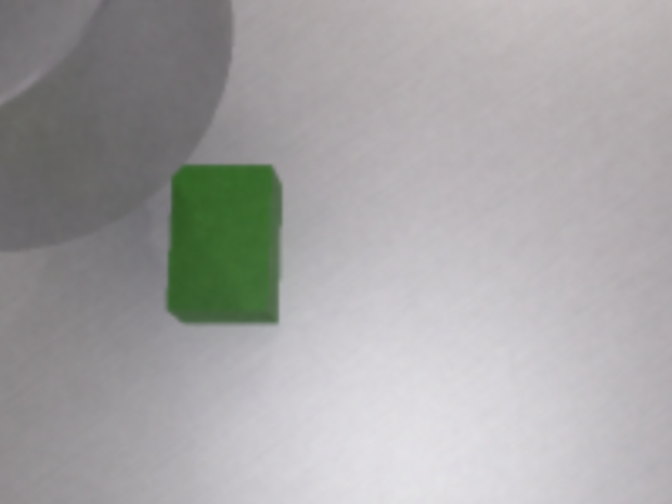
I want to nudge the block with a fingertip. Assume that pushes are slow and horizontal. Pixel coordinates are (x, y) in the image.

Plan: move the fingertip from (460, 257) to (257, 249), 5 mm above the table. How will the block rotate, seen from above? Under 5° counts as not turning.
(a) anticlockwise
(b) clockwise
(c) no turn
c
